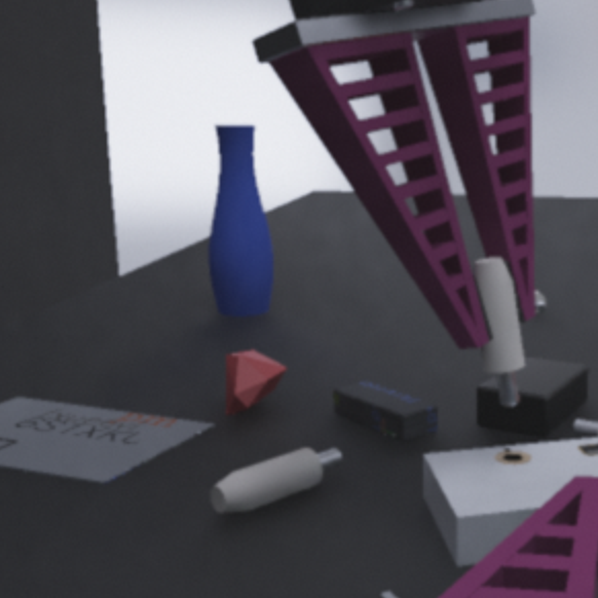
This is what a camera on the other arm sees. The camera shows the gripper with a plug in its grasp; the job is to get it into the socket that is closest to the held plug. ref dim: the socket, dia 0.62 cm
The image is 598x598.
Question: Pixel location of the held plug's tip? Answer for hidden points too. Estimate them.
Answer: (510, 404)

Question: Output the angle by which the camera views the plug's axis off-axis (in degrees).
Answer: 74

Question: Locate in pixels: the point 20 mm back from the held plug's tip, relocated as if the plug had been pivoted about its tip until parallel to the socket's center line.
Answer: (511, 337)

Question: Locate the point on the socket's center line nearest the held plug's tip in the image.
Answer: (514, 402)

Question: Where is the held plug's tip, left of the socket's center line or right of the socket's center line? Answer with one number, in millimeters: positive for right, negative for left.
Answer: -1

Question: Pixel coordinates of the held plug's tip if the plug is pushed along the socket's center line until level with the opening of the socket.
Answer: (508, 459)

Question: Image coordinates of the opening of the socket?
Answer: (513, 457)

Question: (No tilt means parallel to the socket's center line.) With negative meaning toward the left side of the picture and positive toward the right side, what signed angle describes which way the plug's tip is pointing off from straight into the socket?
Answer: +10°

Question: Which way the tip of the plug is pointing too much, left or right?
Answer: It points too much to the right.

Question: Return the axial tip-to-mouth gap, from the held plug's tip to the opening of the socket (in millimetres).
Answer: 17
